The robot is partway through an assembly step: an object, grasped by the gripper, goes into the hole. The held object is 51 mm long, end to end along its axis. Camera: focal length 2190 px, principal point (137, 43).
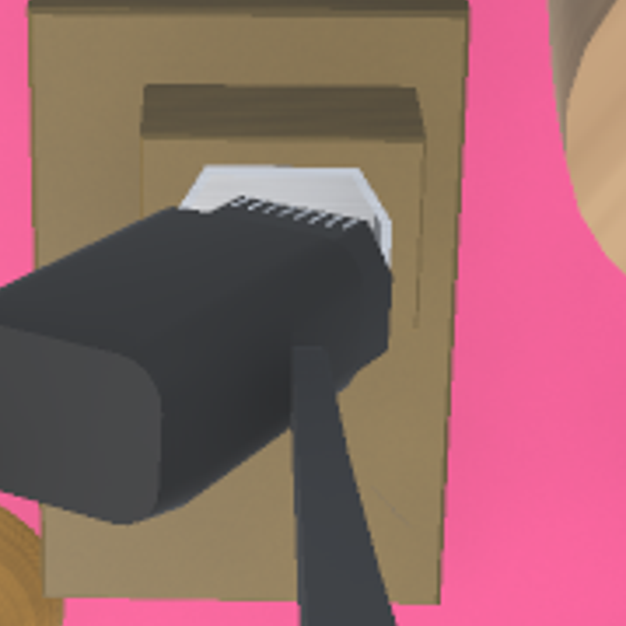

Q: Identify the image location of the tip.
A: (301, 268)
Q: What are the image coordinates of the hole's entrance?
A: (280, 235)
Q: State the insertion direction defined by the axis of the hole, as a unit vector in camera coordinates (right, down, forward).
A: [0.04, -0.35, 0.93]
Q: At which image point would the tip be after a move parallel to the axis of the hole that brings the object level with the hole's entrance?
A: (299, 237)
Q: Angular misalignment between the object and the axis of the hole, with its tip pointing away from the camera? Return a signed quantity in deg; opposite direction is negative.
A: 11.2
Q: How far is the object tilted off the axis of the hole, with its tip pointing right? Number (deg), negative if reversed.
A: 27.1
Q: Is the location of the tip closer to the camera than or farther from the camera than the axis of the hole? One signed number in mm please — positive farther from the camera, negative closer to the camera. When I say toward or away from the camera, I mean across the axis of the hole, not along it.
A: 0
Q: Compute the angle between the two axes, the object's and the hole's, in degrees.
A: 29.1°
